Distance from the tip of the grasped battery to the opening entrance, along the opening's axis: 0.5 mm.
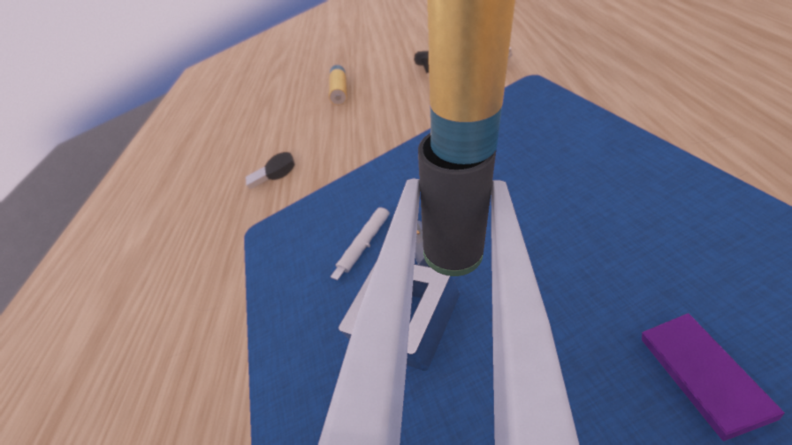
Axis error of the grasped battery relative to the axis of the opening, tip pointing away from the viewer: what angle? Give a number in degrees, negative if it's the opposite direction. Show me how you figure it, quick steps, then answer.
Tip at [463, 143]
30 mm back along its center line: [469, 35]
If it were straight, that would be at [469, 35]
The difference has a component of 0.0 px away from the viewer
At about 1.95 px/mm, that's 0.0 / 1.95 = 0.0 mm
Its tail end leans asin(0.0 / 30) = 0° that way
Final answer: 0
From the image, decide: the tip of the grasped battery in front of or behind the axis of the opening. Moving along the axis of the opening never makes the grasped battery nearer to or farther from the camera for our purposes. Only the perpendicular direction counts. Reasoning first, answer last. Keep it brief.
Tip at [463, 143], opening at [456, 147]
Gap along the axis ≈ 0.5 mm
Pushed straight in, it lands at [463, 145]
Its miss has a component of 2.4 px away from the viewer
Scale that way ≈ 2.21 px/mm
Offset = 2.4 / 2.21 = 1.1 mm
Final answer: behind
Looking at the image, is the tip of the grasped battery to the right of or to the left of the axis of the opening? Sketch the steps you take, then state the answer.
Tip at [463, 143], opening at [456, 147]
Gap along the axis ≈ 0.5 mm
Pushed straight in, it lands at [463, 145]
Its miss has a component of 6.9 px to the right
Scale that way ≈ 3.62 px/mm
Offset = 6.9 / 3.62 = 1.9 mm
Final answer: right
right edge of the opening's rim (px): [491, 148]
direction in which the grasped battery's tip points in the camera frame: [0.08, 0.67, 0.74]
